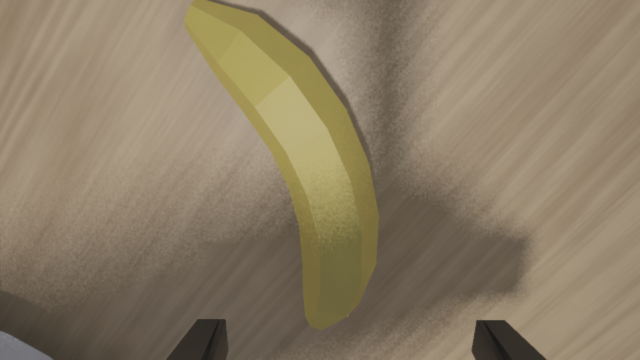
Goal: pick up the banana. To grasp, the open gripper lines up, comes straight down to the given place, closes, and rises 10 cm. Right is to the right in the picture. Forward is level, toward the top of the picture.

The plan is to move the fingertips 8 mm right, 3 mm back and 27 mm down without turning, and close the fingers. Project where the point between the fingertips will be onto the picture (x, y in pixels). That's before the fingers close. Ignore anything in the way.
(365, 290)

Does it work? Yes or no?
Yes

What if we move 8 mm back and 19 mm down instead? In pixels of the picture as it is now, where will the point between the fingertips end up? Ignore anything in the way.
(346, 315)
